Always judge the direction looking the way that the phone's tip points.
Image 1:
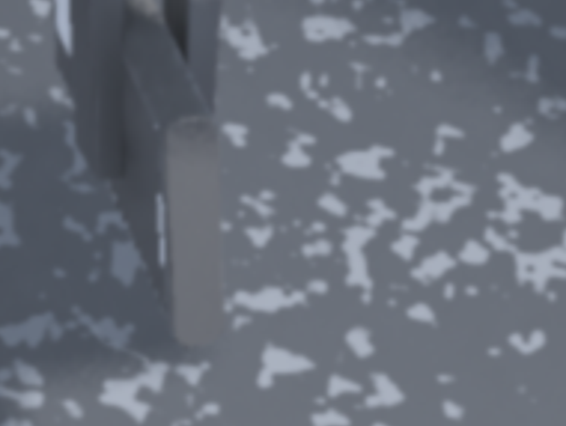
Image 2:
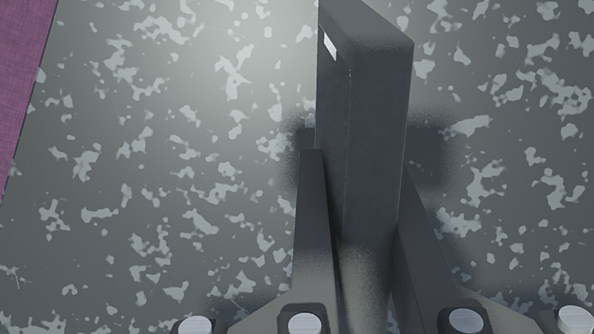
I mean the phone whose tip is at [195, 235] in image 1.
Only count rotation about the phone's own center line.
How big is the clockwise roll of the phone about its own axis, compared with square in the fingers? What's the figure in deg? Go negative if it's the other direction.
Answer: 5
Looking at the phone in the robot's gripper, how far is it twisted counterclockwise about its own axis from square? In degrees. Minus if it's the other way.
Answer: -5
